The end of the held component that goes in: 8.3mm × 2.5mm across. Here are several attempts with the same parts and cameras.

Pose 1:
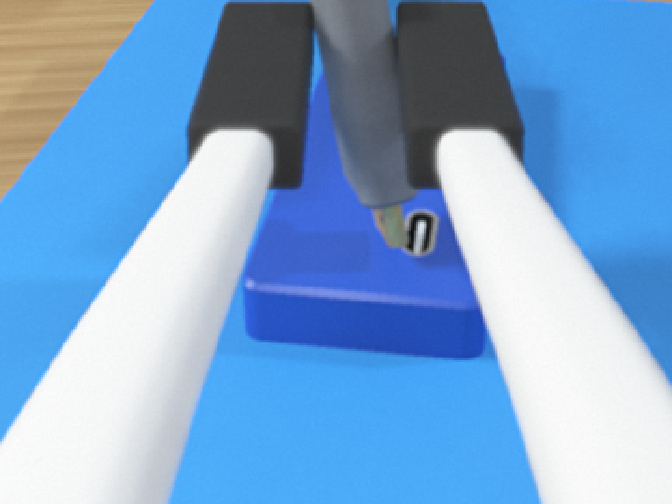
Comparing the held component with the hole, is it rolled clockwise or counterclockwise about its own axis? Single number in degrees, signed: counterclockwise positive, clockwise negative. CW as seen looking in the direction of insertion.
24

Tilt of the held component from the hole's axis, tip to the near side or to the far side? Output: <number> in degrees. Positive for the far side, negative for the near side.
-6

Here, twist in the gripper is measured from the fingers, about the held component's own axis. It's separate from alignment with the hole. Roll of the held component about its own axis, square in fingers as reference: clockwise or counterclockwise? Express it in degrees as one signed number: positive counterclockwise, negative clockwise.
14

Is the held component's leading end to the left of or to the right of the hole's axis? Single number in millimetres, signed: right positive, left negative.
-3.5

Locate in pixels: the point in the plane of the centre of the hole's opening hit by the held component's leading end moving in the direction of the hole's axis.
[391, 249]

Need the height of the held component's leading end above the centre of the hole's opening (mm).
2.3

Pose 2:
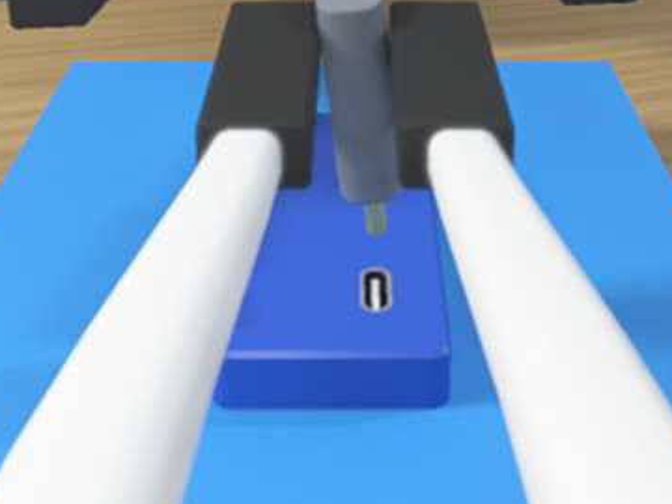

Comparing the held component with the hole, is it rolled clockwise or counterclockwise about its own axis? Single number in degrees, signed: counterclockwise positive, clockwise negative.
0

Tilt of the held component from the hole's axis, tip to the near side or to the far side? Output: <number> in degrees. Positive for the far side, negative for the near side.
9

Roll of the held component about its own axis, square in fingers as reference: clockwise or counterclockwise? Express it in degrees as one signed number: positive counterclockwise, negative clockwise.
0

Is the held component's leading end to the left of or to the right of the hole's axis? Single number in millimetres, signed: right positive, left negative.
0.0

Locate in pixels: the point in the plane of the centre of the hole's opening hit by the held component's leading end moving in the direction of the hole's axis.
[375, 288]

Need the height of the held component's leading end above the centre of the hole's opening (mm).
11.0

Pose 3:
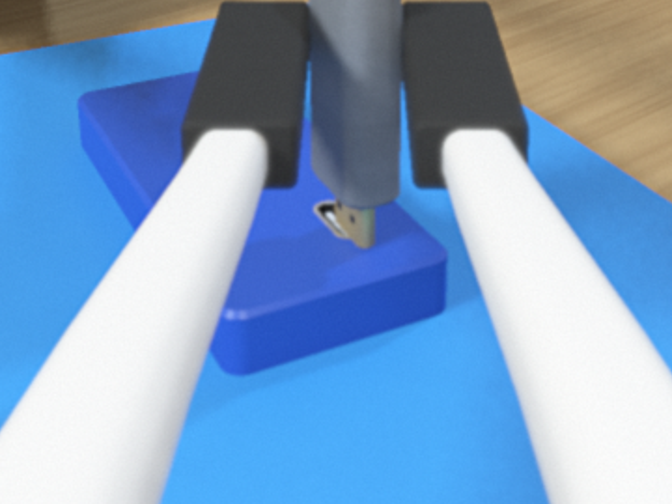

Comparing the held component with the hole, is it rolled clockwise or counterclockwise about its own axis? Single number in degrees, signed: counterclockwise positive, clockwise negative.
-1

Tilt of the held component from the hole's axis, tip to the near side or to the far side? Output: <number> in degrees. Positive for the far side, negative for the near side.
0

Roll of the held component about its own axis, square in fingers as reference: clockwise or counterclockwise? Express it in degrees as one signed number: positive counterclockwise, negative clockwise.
26

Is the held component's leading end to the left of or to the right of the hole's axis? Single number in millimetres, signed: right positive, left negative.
2.0

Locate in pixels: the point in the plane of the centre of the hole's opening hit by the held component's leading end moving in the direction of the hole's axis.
[354, 234]

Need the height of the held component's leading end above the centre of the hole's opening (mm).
0.2

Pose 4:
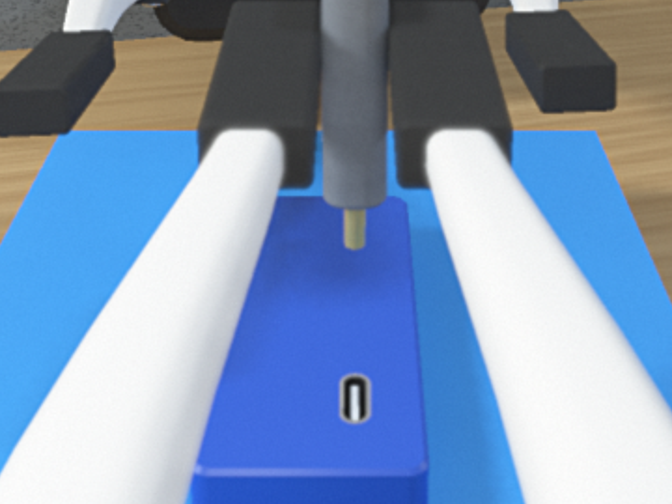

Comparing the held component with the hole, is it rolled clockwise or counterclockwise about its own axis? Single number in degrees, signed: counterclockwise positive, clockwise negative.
0

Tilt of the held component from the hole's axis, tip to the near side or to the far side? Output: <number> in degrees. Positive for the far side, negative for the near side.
0

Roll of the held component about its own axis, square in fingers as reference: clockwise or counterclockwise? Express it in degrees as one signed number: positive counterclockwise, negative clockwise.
0

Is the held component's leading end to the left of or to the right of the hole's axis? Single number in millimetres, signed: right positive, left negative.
0.0

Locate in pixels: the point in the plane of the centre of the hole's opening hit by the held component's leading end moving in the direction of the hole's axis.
[355, 398]

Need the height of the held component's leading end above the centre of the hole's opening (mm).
25.1

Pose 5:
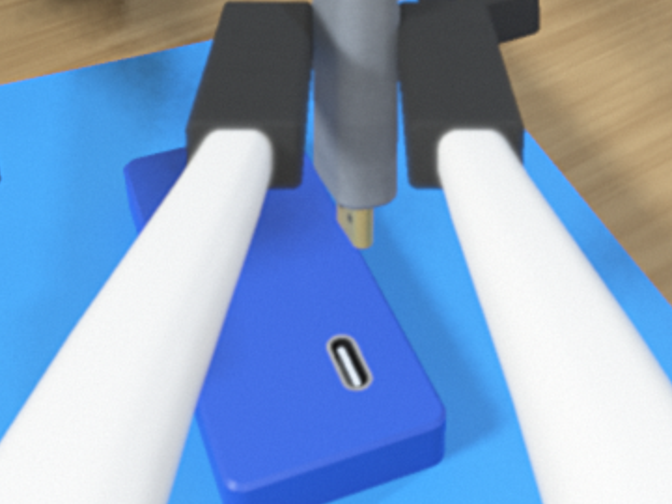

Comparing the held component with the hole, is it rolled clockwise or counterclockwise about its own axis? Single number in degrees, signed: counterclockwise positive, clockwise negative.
-1

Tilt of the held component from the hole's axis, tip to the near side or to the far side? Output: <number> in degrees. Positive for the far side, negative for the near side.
-12

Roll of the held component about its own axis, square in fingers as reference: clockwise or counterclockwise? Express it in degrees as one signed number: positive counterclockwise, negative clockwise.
19

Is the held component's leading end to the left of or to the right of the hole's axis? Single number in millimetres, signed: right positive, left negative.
1.2

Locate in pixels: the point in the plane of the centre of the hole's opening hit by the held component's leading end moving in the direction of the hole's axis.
[357, 356]

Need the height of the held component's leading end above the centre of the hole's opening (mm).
22.4

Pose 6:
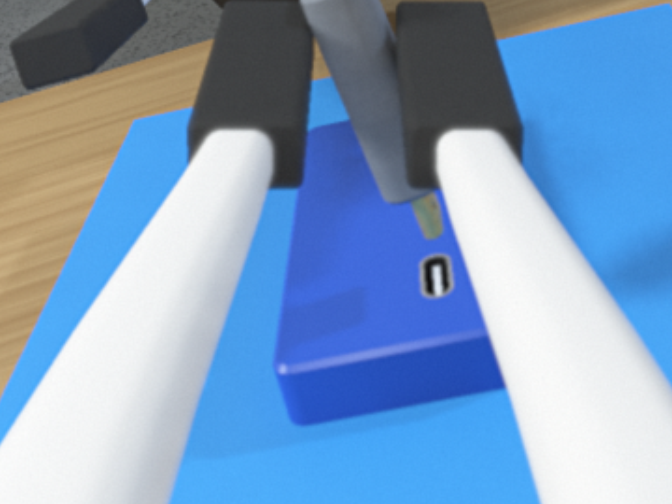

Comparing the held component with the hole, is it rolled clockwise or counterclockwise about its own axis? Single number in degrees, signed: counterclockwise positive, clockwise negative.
1

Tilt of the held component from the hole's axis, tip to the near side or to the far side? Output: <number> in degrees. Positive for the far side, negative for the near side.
-1

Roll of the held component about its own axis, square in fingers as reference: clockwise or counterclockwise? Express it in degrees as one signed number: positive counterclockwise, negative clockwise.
0

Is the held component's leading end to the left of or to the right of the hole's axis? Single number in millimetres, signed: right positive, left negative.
1.2

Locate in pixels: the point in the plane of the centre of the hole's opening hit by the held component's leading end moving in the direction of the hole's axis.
[446, 275]

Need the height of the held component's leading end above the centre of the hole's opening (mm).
7.6

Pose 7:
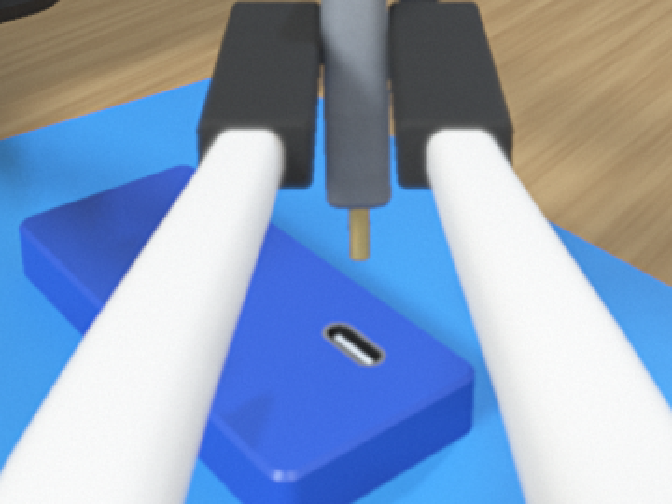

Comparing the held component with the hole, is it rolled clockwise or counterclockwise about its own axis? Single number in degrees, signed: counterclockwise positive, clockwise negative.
-39

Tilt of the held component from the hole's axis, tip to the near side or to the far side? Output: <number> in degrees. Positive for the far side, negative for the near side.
-13

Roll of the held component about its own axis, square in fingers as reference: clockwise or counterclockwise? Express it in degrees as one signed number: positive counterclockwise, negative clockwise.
0

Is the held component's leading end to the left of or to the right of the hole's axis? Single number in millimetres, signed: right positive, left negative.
0.8

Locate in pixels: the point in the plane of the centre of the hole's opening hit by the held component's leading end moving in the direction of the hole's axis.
[359, 338]

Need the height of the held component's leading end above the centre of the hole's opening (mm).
12.6

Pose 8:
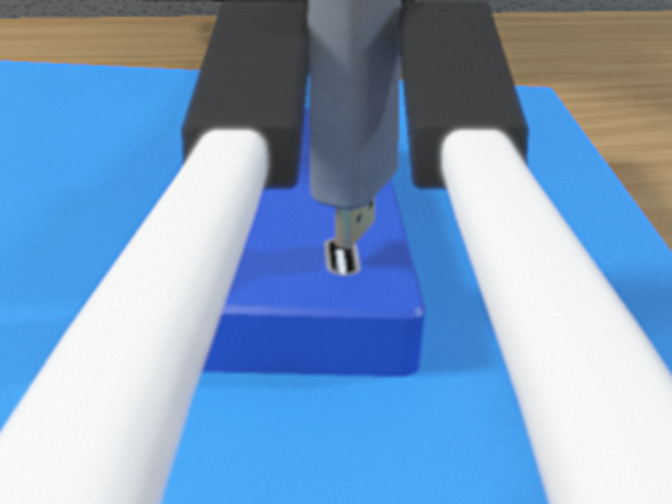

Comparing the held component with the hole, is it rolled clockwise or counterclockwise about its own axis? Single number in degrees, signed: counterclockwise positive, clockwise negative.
-29

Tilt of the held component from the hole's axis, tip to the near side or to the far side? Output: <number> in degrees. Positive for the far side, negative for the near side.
6

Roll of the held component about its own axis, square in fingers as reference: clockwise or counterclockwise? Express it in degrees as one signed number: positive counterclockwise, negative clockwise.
-25

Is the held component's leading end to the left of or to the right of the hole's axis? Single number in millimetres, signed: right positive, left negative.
1.4

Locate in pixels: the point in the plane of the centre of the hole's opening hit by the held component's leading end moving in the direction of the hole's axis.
[353, 255]

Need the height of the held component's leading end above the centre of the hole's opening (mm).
3.1
